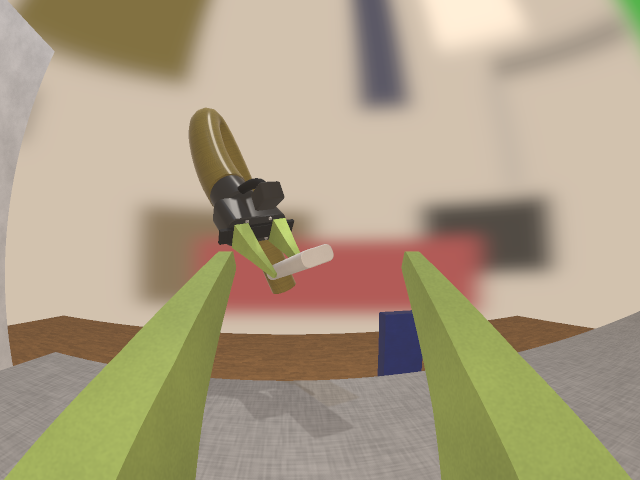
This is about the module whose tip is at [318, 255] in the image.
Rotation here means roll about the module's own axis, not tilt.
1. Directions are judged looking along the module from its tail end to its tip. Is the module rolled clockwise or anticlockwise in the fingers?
Clockwise
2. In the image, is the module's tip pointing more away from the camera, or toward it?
Toward
